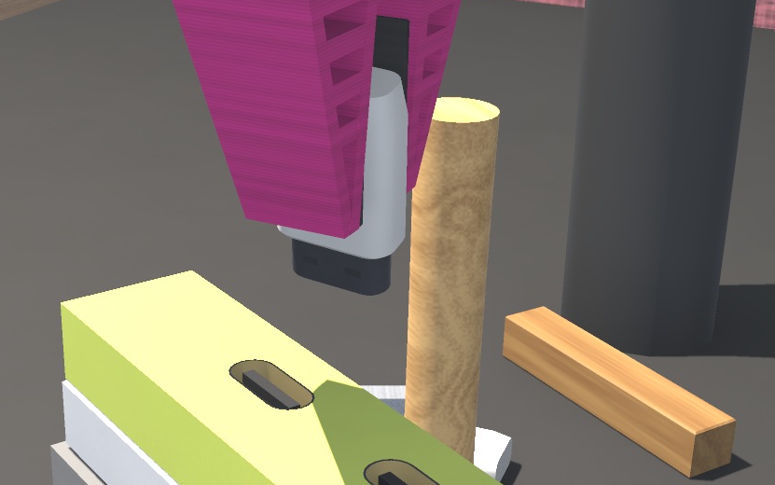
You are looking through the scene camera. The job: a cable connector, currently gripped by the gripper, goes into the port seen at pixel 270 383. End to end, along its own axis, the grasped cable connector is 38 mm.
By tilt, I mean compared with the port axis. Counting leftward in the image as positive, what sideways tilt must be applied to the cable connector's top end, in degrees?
-2°
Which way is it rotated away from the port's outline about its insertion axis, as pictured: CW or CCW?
CCW
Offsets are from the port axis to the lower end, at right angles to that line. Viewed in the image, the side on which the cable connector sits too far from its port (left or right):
Right
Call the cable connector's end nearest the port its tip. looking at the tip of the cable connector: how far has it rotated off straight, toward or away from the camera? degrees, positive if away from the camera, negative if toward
+12°
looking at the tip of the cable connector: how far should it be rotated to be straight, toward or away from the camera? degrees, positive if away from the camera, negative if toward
-12°
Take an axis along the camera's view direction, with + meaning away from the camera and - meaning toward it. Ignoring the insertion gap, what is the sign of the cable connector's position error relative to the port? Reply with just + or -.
+
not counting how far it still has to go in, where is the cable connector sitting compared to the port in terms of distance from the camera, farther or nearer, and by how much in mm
farther, 15 mm
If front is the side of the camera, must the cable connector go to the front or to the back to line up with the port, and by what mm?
To the front, 15 mm.
